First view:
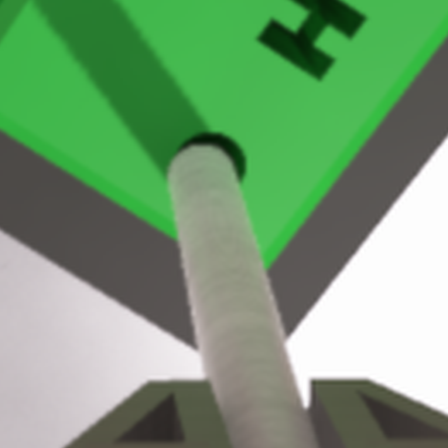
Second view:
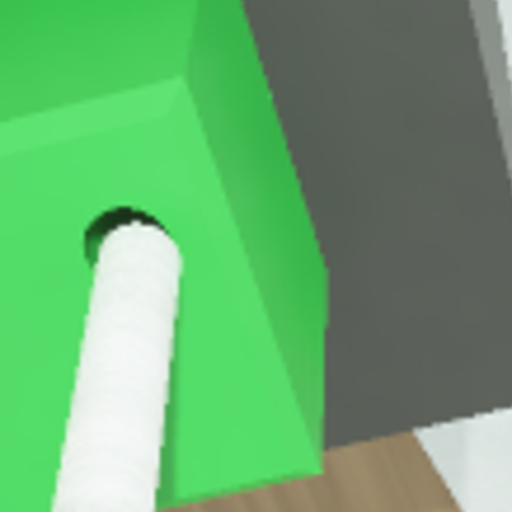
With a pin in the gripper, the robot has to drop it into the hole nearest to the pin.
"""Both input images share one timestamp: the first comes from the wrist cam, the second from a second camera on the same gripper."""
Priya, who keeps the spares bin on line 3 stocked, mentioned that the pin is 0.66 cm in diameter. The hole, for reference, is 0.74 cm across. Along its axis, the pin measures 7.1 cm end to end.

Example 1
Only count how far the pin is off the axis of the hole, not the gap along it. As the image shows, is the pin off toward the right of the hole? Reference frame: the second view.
Yes
